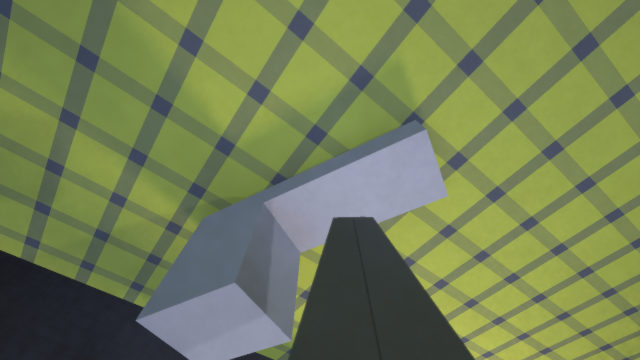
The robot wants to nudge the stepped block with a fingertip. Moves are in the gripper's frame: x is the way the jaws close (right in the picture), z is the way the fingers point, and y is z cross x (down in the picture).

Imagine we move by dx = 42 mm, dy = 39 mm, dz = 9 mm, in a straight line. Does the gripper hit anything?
No.
